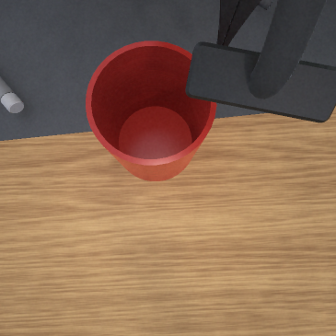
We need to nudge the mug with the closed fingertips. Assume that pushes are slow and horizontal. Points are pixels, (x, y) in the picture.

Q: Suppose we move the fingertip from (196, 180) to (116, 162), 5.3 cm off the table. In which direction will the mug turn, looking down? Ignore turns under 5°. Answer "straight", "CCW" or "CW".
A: CW
